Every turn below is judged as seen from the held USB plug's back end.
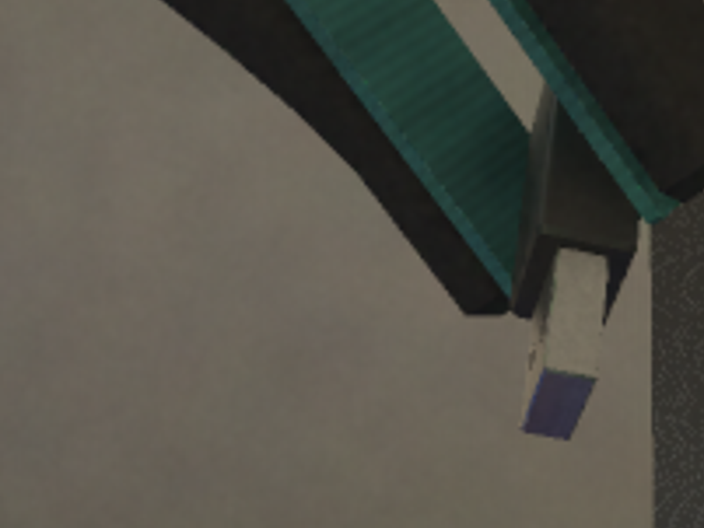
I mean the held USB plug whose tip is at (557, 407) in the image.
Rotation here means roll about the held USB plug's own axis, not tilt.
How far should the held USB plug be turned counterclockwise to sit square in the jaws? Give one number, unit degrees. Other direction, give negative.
28
